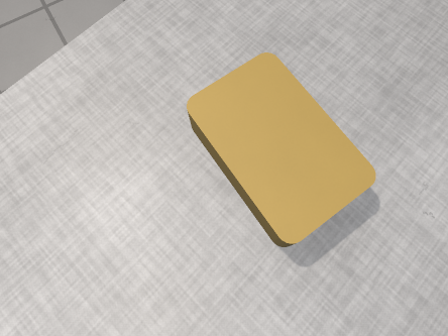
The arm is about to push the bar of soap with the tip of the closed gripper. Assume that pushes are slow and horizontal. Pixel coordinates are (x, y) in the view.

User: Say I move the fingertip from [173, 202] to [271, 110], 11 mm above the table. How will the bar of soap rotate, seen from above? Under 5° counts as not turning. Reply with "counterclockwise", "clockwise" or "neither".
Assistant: clockwise
